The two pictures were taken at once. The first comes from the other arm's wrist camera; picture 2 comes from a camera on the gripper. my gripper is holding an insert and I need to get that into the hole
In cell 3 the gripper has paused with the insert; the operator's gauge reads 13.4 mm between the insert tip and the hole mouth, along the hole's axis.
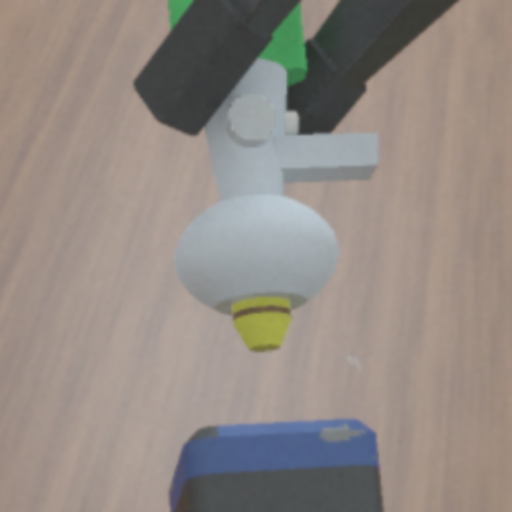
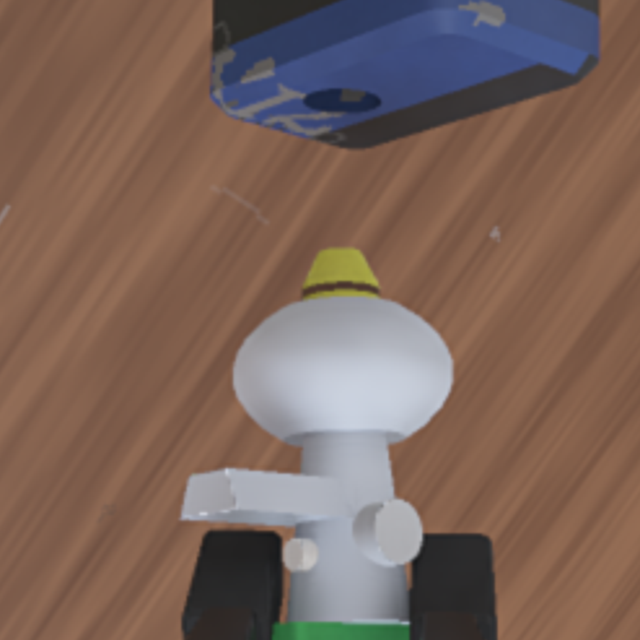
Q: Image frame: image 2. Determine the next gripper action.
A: Tilt the insert's rear end 3 deg left, pivoting on its leading end. Shift the insert 1.3 mm to the near side. Then guide it straight in.
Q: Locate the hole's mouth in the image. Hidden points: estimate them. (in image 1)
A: [283, 458]
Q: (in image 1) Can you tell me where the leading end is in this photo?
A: [264, 348]
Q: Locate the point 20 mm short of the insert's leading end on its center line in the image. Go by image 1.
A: [249, 182]
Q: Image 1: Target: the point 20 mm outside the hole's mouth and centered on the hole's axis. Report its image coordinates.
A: [269, 291]
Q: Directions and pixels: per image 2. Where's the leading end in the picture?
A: [339, 253]
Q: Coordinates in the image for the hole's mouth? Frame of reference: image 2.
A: [341, 101]
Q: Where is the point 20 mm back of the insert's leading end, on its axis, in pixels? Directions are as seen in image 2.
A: [345, 477]
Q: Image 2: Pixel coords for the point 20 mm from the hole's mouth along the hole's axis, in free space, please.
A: [337, 323]
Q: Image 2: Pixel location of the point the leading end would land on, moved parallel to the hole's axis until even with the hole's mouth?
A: [342, 106]
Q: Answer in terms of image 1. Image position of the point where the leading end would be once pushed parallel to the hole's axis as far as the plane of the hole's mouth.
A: [274, 460]
